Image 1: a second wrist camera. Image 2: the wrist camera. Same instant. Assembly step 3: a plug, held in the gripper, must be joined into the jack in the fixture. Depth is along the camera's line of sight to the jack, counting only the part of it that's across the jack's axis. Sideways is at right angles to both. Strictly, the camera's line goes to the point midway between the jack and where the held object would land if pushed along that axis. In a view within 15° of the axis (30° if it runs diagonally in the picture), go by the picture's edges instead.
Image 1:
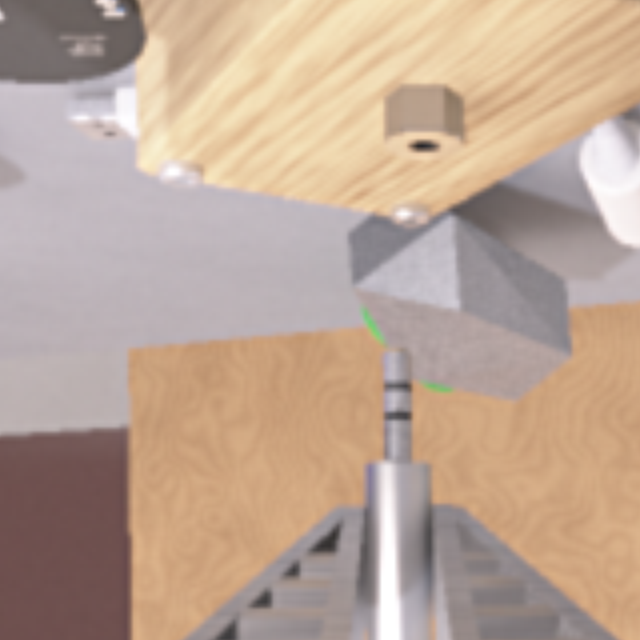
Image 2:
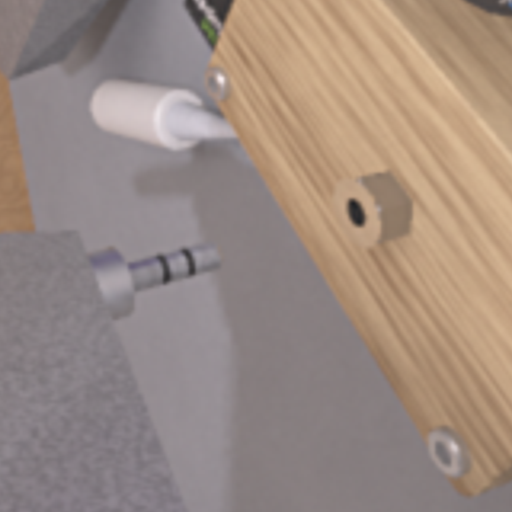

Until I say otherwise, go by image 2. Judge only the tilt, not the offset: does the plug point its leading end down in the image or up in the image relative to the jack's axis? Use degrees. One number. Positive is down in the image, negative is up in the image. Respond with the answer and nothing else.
0.0

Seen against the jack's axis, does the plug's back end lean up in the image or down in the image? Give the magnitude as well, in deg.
0.0°

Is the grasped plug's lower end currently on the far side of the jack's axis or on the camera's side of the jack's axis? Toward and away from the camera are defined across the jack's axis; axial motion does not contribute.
camera's side

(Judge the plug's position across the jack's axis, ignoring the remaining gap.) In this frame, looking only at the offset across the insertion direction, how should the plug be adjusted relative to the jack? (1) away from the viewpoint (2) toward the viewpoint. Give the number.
1
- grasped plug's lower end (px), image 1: (397, 349)
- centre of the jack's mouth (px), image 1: (424, 145)
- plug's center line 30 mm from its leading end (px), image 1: (400, 596)
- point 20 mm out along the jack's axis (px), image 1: (426, 304)
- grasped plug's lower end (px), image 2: (217, 254)
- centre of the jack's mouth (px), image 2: (356, 212)
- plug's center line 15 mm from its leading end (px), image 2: (111, 283)
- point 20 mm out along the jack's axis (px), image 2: (237, 245)
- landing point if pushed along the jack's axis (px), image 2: (385, 208)
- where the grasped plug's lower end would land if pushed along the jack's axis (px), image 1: (394, 128)
